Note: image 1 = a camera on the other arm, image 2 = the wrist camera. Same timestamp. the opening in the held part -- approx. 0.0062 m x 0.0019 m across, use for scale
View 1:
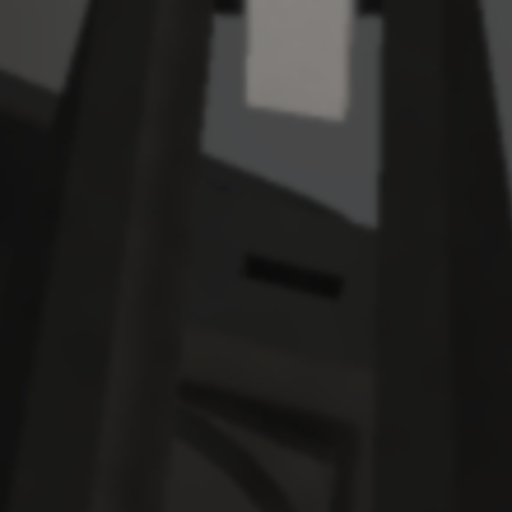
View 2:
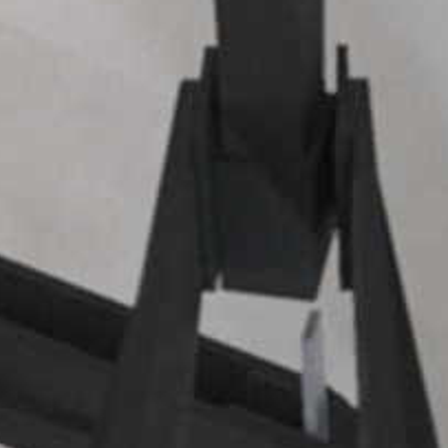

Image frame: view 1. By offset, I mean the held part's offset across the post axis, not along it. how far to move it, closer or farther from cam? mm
farther, 3 mm

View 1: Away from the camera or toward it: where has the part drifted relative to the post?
Toward it

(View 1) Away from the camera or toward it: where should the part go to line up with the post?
Away from it

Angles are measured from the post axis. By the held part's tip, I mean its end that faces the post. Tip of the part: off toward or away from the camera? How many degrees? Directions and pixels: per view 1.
Toward, 3°

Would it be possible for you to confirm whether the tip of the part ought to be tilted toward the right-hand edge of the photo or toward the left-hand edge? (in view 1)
It ought to be tilted toward the left-hand edge.

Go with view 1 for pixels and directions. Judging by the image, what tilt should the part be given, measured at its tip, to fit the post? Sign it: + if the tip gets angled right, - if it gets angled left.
-3°

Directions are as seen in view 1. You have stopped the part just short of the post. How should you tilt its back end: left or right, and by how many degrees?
Right, 3°
